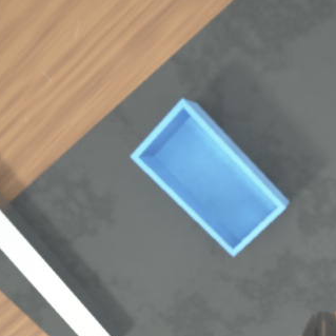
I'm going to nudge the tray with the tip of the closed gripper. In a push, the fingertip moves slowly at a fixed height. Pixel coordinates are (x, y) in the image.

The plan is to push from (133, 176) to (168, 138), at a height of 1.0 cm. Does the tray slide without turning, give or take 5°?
No
